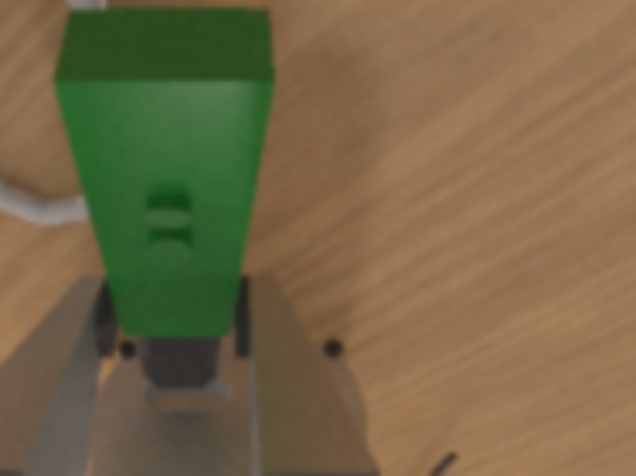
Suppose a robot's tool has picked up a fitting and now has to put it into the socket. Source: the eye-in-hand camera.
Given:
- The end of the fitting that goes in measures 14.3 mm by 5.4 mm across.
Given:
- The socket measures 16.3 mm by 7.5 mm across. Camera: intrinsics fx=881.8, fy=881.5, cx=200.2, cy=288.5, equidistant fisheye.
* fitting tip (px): (180,380)
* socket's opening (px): (187,394)
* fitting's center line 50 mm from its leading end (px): (172,186)
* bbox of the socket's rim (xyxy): [145, 377, 230, 412]
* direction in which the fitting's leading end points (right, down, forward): [0.01, 0.62, 0.78]
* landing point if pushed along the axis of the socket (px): (181,391)
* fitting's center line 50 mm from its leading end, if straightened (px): (162,197)
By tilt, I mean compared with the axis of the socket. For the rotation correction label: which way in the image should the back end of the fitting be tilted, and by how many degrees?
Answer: Left, 1.7°
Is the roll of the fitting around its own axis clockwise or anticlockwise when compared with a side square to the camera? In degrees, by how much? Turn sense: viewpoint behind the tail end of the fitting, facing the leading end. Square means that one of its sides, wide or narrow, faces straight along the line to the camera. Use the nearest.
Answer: clockwise, 4.0°
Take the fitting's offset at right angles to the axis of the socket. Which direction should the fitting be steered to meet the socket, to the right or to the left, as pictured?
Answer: It should be steered to the right.
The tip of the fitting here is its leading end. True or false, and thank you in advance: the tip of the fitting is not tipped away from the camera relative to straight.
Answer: True
